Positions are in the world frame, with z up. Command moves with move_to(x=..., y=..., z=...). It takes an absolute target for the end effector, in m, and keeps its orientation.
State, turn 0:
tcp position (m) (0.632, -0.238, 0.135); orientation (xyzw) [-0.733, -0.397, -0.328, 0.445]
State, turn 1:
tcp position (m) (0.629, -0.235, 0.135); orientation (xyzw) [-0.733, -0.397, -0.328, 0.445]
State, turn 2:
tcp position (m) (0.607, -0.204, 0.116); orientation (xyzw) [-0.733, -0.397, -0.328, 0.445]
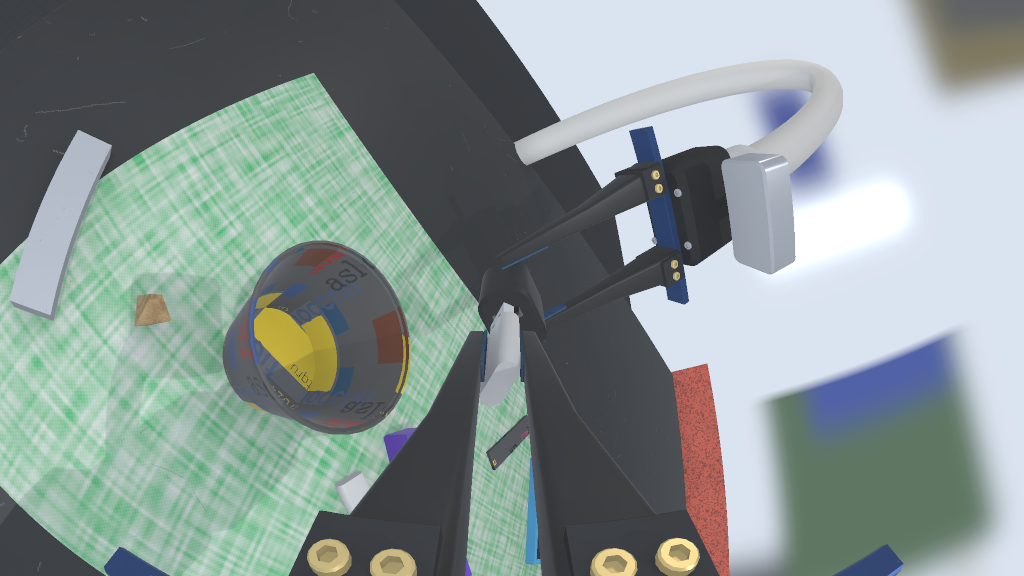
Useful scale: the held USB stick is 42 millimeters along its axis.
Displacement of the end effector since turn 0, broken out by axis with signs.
(-0.025, 0.034, -0.019)

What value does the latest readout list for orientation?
[-0.733, -0.397, -0.328, 0.445]

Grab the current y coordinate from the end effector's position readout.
-0.204 m
